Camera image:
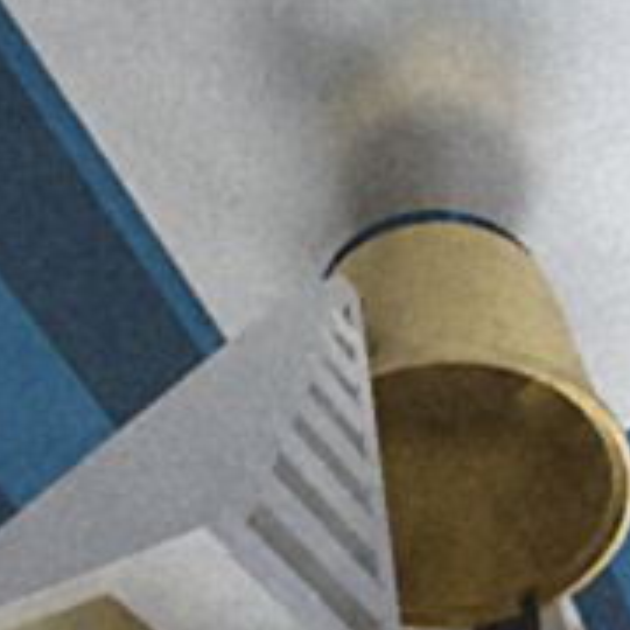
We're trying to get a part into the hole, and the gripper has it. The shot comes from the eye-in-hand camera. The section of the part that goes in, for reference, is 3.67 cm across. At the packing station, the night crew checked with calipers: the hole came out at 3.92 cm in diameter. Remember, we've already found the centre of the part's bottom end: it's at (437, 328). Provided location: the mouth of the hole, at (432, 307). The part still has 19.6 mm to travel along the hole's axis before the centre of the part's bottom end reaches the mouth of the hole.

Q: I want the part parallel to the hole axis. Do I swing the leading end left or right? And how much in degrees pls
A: 1° right
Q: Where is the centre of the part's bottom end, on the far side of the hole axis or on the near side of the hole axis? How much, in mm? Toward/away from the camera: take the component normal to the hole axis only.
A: 10.6 mm to the near side
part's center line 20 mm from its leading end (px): (442, 421)
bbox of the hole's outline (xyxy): [318, 209, 546, 394]
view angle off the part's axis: 37°
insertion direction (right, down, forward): [-0.05, -0.49, 0.87]
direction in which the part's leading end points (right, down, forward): [-0.06, -0.47, 0.88]
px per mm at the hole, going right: 5.8
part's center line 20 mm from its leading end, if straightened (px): (441, 423)
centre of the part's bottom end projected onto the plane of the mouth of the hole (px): (435, 255)
